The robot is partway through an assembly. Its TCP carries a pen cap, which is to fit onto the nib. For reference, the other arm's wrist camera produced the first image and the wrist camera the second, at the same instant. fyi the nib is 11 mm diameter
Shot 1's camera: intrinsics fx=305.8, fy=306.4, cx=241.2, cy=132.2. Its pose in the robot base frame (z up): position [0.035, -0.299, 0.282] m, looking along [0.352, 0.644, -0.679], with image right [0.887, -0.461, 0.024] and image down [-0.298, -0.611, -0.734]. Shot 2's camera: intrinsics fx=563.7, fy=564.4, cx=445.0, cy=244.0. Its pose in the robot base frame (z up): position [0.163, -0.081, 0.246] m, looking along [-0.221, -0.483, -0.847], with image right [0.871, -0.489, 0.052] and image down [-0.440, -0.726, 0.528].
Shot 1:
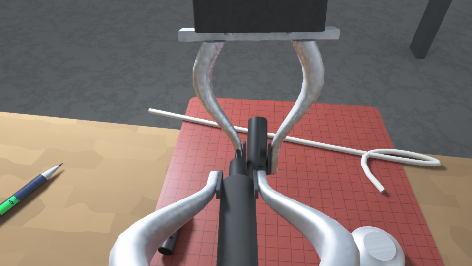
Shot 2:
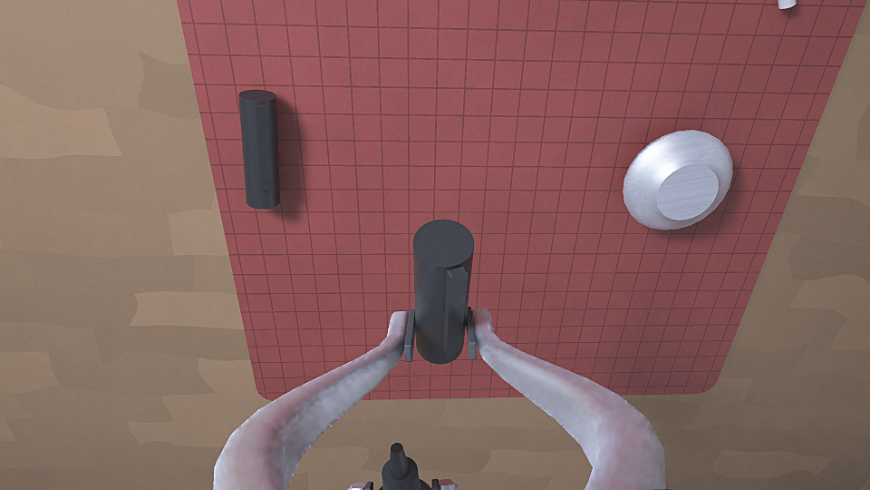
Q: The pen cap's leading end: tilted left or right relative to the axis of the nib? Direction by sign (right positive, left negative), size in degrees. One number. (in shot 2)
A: -2

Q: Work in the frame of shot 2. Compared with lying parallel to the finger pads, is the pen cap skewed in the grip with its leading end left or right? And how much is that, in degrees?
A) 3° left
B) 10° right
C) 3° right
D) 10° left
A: A

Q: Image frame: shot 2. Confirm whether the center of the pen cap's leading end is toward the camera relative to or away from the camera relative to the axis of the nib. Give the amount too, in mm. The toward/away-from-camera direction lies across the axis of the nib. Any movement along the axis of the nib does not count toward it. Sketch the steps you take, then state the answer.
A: Shot 2: leading end at (439, 342), nib at (396, 447)
Shot 1: leading end at (256, 184), nib at (238, 151)
Let g be the gap along the axis, d the offset away from shot 2's camera, and s the offset to the right in shot 2
s ≈ 15.0 mm
In shot 2 it looks 28.8 mm out along the axis: 0.61 g + 0.79 d - 0.06 s = 28.8
In shot 1 it looks -23.2 mm out along the axis: 0.73 g - 0.68 d - 0.04 s = -23.2
Solving: g = 2.4 mm, d = 35.8 mm
Answer: 35.8 mm away

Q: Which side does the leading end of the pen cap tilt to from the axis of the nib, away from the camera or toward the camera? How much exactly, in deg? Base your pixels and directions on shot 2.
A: 19° away

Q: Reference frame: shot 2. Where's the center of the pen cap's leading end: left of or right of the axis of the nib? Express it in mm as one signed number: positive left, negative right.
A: -15.0

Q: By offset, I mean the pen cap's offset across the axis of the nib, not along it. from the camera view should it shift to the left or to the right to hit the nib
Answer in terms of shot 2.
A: to the left
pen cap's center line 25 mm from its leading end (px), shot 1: (257, 151)
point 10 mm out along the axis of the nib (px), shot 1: (238, 139)
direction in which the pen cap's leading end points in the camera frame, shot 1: [-0.05, 0.88, -0.47]
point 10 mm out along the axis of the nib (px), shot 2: (393, 422)
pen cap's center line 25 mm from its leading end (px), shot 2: (441, 299)
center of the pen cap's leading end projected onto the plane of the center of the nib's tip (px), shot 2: (440, 348)
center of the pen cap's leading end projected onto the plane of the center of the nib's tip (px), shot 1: (256, 187)

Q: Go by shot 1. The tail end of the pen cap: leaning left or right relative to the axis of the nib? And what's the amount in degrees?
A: 4° right

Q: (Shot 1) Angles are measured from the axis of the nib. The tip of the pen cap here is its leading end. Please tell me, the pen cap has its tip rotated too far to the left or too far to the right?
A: Too far to the left.

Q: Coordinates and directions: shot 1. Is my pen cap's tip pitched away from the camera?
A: Yes.
